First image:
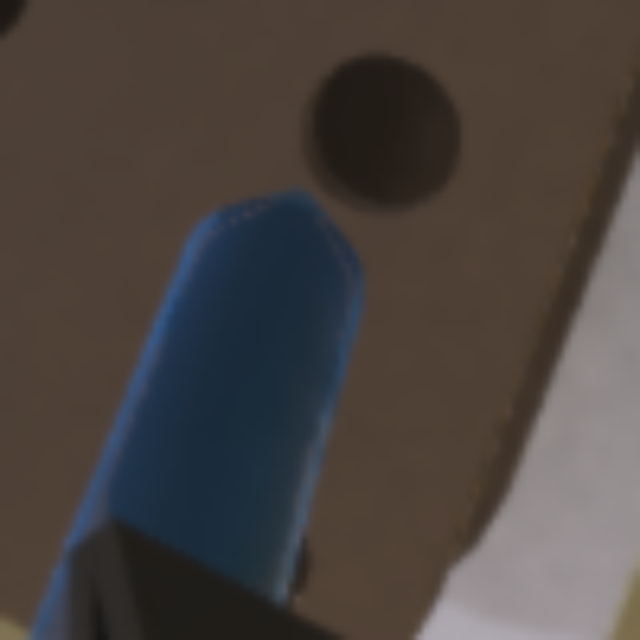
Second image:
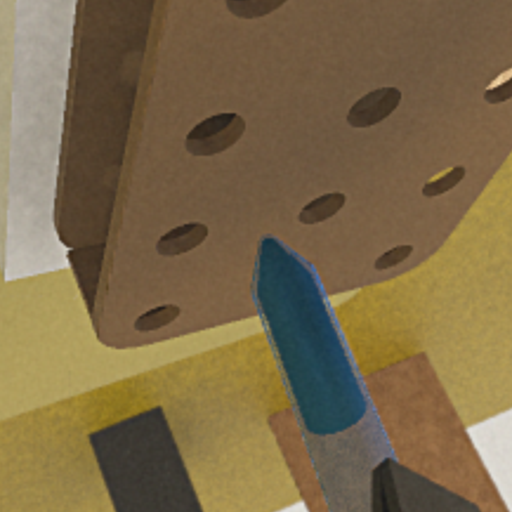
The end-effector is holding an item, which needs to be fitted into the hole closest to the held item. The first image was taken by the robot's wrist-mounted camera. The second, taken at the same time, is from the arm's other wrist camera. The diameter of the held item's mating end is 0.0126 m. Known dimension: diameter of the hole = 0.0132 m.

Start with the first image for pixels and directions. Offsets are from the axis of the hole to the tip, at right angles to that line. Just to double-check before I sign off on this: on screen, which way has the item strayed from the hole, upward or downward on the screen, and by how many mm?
Downward, 1.0 mm

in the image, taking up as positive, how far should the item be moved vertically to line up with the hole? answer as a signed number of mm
+1.0 mm

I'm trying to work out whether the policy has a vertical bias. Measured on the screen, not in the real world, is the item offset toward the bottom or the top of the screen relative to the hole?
Bottom

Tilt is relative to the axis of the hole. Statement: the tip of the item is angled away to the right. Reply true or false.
false

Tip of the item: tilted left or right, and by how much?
Left by 6°

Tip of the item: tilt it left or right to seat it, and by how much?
Right by 6°

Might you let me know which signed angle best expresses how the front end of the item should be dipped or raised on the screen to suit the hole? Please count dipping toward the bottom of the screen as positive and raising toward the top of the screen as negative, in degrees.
+15°

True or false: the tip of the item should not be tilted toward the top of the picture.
True
